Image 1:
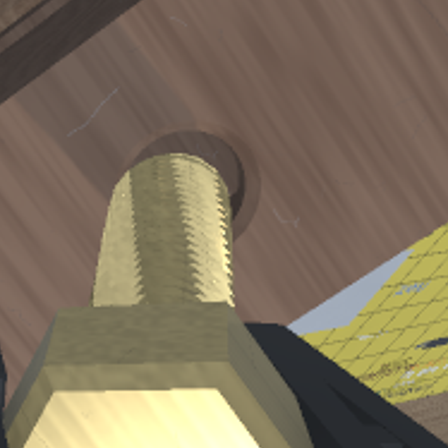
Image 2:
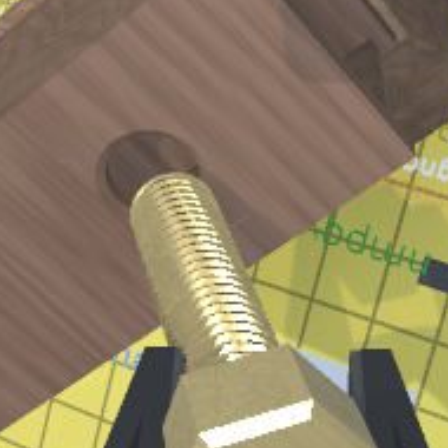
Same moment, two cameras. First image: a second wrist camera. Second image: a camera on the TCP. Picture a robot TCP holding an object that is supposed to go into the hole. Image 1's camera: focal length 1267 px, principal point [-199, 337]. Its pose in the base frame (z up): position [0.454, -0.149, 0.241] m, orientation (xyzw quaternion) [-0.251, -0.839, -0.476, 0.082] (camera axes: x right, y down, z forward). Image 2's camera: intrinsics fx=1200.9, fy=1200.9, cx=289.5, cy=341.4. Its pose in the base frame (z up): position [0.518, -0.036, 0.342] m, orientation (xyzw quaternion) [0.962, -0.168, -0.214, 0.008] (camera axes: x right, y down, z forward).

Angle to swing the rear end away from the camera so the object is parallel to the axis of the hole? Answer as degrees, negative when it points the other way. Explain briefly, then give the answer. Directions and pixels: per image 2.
Tip at [173, 210]
50 mm back along its center line: [232, 372]
If it were straight, that would be at [149, 402]
The difference has a component of 32.2 px nearer to the camera
At about 5.1 px/mm, that's 32.2 / 5.1 = 6.3 mm
Its rear end leans asin(6.3 / 50) = 7° that way, so its tip points further from the camera
=> 7
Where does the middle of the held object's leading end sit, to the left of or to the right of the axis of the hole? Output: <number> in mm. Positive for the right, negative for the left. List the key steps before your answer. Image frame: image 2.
Tip at [173, 210], hole at [151, 180]
Gap along the axis ≈ 9.4 mm
Pushed straight in, it lands at [176, 181]
Its miss has a component of 24.5 px to the right
Scale that way ≈ 5.49 px/mm
Offset = 24.5 / 5.49 = 4.5 mm
=> 4.5
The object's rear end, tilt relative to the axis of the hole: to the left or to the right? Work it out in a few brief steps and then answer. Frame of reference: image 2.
Tip at [173, 210]
50 mm back along its center line: [232, 372]
If it were straight, that would be at [149, 402]
The difference has a component of 76.7 px to the right
At about 6.9 px/mm, that's 76.7 / 6.9 = 11.1 mm
Its rear end leans asin(11.1 / 50) = 13° that way, so its tip points to the left
=> right
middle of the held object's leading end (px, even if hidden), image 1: [170, 207]
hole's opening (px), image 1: [186, 193]
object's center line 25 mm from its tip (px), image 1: [163, 275]
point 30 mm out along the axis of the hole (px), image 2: [137, 279]
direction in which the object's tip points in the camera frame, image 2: [-0.25, -0.56, 0.79]
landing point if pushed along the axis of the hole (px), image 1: [155, 190]
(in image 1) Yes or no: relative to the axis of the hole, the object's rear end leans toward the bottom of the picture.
yes
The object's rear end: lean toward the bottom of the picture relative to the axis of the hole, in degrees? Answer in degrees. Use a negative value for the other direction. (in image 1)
5
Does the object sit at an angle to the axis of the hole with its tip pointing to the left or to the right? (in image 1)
right
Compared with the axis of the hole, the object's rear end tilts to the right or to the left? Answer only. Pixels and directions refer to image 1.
left
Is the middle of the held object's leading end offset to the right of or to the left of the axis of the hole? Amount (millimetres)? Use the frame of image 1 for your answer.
4.5 mm left
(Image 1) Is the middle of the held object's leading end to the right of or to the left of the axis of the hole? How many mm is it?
4.5 mm left
